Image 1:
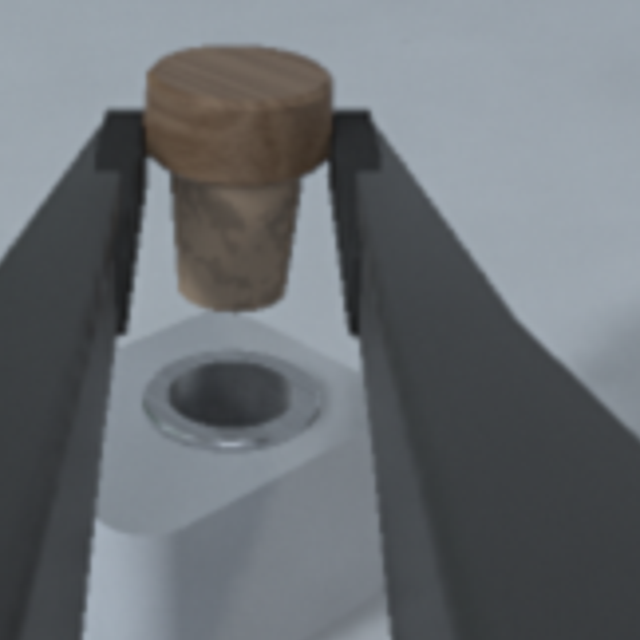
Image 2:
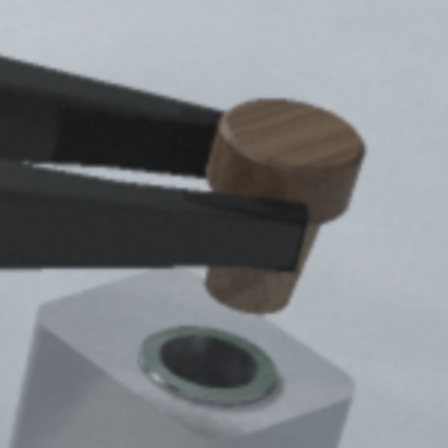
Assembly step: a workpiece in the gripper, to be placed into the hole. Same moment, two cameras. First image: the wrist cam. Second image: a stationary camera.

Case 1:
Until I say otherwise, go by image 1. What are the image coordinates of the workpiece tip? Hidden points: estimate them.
(232, 287)
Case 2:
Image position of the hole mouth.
(231, 393)
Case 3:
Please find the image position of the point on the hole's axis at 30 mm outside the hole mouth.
(231, 209)
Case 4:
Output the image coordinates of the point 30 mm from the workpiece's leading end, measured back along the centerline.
(239, 91)
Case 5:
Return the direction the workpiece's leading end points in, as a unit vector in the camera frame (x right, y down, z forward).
[-0.03, 0.96, 0.29]
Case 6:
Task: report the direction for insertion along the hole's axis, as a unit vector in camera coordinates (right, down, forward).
[0.00, 0.95, 0.30]
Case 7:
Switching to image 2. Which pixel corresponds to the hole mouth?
(208, 361)
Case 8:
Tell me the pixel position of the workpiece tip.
(247, 290)
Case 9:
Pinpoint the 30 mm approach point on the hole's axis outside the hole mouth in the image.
(246, 220)
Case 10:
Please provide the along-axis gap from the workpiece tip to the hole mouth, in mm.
15.9 mm
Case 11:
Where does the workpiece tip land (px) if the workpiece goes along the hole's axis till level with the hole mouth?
(227, 364)
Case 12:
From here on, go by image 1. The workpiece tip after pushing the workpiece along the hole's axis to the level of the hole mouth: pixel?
(232, 381)
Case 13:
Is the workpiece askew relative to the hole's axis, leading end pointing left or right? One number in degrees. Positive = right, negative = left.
-2
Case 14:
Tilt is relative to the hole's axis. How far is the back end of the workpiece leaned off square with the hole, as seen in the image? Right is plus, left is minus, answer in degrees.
2°
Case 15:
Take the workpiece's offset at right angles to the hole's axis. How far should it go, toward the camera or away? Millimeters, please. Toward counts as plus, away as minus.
+3.5 mm
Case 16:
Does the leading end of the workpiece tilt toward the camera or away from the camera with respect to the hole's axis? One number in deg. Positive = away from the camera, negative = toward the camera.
-1
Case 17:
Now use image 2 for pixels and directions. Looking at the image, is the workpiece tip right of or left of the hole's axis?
right
